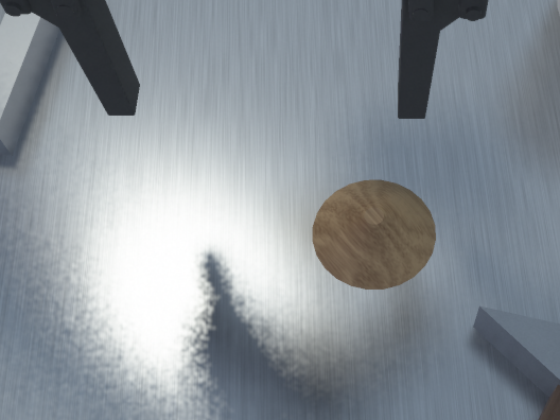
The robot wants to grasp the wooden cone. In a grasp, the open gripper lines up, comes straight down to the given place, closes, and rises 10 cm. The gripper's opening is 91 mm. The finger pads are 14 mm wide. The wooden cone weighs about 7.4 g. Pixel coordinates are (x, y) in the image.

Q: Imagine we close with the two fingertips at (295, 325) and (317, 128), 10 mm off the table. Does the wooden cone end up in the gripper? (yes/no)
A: no
